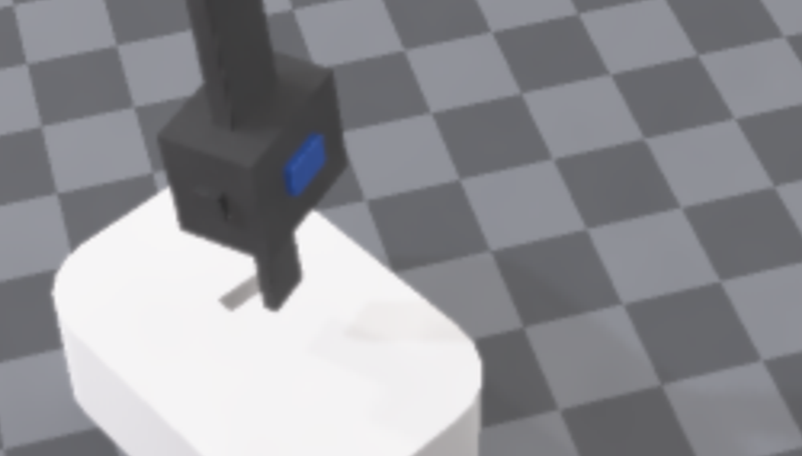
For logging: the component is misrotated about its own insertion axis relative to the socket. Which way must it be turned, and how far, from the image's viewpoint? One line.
clockwise 17 degrees
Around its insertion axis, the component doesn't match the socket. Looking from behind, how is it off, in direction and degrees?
Counter-clockwise by 17°
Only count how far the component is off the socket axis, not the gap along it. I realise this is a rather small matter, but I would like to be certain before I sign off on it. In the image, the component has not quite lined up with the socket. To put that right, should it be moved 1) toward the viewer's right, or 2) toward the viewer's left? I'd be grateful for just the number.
2
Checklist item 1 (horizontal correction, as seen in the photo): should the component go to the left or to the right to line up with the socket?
Left
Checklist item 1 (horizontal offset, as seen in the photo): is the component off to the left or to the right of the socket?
Right
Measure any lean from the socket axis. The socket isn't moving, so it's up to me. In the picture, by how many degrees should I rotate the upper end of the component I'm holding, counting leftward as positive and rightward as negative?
-5°
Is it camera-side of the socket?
Yes.
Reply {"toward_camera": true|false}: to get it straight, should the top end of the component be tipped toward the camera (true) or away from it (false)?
{"toward_camera": true}
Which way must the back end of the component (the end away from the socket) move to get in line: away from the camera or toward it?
Toward it
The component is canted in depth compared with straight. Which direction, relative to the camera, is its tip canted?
Toward the camera
